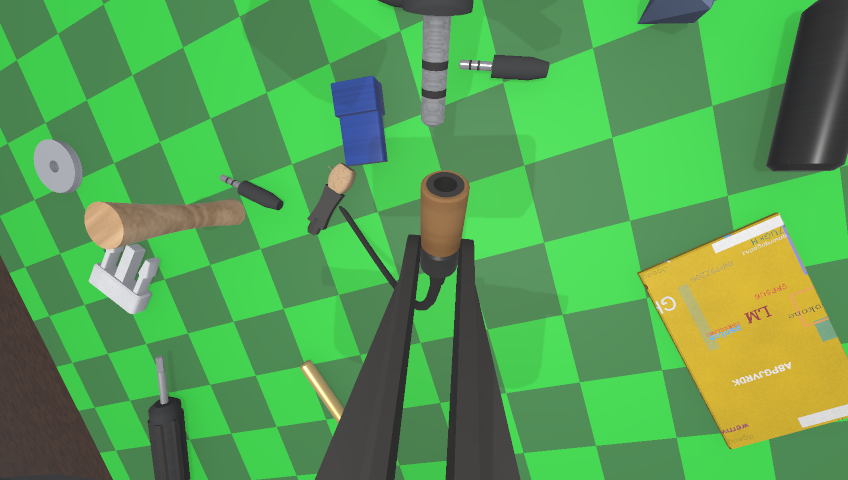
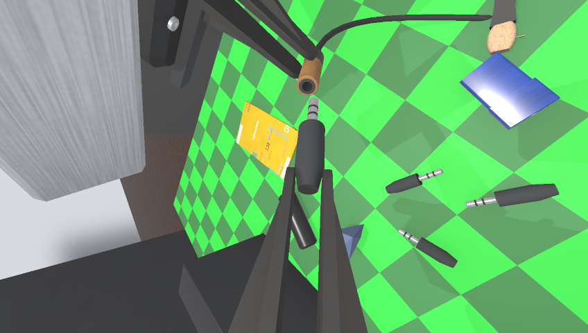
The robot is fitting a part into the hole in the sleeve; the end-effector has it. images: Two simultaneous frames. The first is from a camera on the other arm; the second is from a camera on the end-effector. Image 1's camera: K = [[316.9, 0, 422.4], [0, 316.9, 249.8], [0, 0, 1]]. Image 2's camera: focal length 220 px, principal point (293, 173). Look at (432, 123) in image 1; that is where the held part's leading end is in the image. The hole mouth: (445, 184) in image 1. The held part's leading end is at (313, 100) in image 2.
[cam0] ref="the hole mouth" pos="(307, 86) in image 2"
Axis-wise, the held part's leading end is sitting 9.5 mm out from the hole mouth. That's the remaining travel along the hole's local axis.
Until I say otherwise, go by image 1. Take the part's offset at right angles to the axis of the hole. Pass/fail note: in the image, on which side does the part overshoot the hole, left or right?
Left

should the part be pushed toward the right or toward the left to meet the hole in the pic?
toward the right

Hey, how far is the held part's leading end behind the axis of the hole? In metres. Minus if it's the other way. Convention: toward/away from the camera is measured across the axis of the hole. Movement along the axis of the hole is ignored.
0.0026

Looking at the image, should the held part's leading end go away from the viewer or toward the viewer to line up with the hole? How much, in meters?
toward, 0.0026 m

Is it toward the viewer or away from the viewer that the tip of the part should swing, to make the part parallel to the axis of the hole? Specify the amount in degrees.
away, 6°
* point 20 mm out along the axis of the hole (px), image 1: (456, 55)
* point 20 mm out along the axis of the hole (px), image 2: (298, 120)
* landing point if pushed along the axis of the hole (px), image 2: (316, 85)
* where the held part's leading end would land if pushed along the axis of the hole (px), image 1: (430, 173)

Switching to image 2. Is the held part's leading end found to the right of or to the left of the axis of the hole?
right

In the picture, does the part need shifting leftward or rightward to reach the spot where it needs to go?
It needs shifting leftward.
